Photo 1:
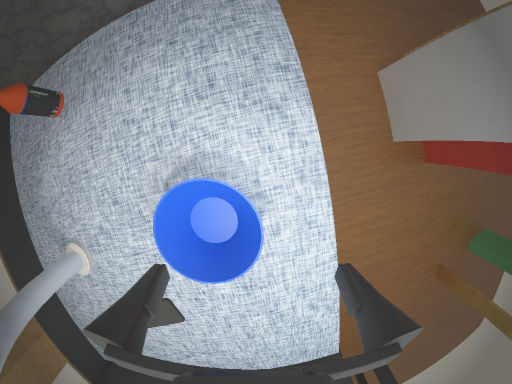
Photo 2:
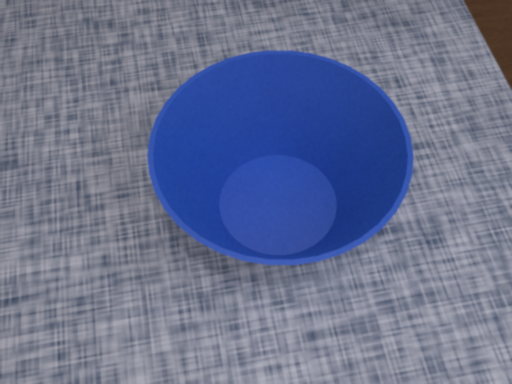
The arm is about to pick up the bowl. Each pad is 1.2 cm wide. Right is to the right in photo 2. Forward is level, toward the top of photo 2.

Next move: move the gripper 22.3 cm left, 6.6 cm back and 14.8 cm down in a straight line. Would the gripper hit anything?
No
